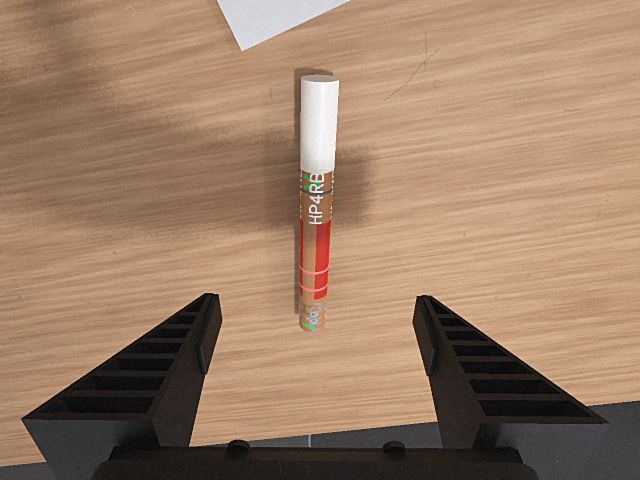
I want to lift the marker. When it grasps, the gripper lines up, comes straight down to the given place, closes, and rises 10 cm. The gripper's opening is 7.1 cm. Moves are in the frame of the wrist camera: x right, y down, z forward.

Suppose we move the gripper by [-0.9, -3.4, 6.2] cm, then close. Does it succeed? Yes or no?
Yes

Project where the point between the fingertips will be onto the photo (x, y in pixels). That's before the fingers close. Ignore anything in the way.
[300, 222]

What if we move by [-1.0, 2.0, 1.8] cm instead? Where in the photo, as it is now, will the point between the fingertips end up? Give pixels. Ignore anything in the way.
[294, 349]

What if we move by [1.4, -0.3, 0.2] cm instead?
[356, 299]
